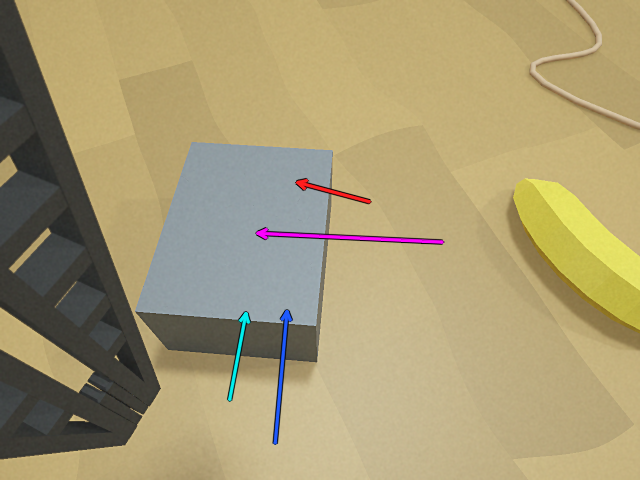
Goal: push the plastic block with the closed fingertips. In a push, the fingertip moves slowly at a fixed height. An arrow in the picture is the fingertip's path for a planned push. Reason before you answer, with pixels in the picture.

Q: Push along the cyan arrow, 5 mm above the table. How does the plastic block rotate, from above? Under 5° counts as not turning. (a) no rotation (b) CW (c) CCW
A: Center of mass: (252, 248)
Path: (229, 399) to (245, 313)
The line of the push goes through the center of mass.
That leaves almost no lever to turn it.
Answer: a
